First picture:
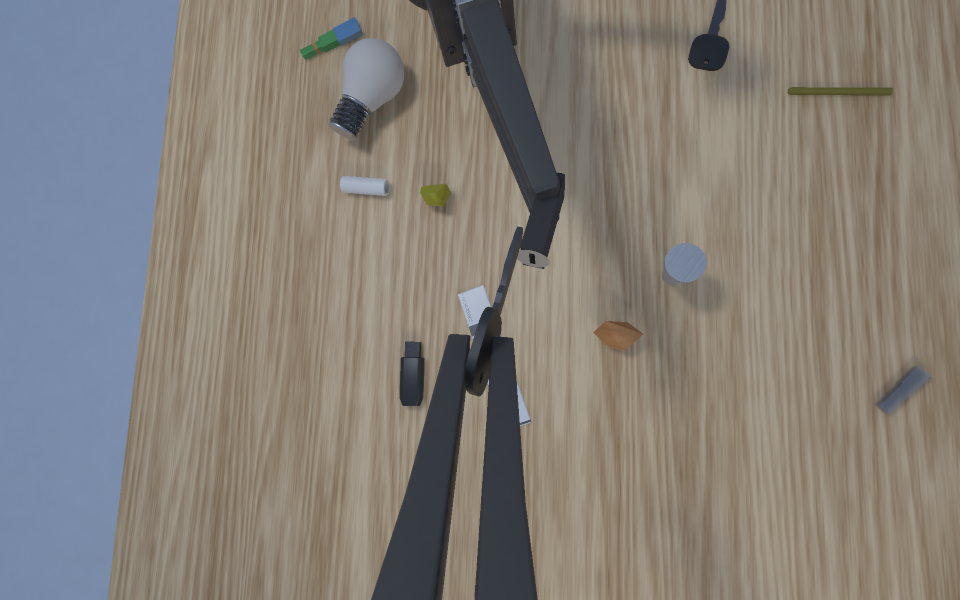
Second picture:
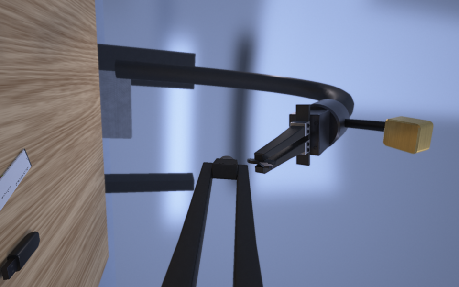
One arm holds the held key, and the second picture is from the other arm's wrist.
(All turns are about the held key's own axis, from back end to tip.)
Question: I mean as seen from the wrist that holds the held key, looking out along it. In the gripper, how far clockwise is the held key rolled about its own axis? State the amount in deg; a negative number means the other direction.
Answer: -8
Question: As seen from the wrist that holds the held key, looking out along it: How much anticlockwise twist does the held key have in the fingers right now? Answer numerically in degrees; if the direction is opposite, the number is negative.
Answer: 8
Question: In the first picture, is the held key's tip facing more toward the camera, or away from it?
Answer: Away
